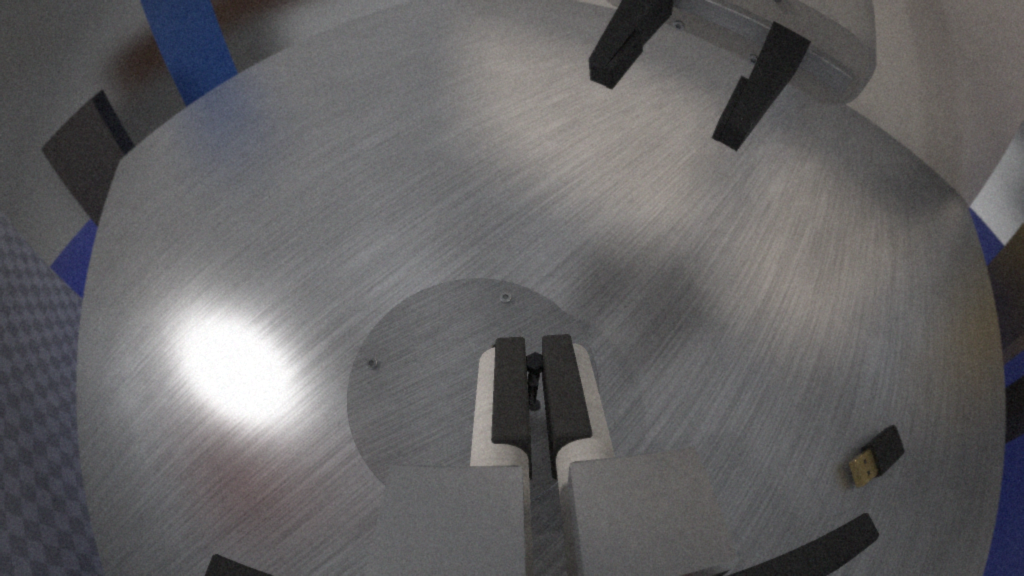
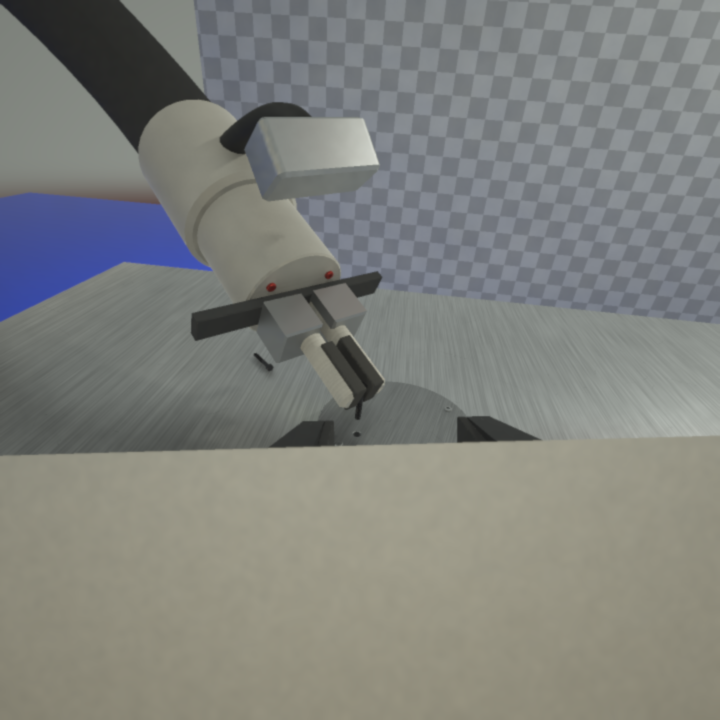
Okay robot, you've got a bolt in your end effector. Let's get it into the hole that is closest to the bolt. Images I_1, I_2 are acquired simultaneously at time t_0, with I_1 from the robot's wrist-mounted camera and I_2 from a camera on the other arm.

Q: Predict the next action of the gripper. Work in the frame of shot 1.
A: Tilt the bolt's top 3° left and 7° closer to the camera, pivoting on its bottom. Move the bolt 1 mm right and 2 mm farther from the camera. Then push it straight in.
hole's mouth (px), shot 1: (534, 404)
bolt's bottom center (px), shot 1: (530, 401)
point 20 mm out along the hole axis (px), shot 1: (534, 381)
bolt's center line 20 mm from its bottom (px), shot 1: (535, 365)
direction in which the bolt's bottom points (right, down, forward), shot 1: [-0.01, 0.67, 0.74]
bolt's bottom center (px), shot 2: (357, 418)
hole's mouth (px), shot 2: (356, 433)
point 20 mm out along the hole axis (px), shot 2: (359, 402)
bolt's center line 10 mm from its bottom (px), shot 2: (359, 403)
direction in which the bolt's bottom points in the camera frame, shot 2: [-0.10, 0.77, 0.63]
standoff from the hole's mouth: 9 mm
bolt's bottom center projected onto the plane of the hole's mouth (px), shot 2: (356, 431)
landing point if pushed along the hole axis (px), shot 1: (530, 409)
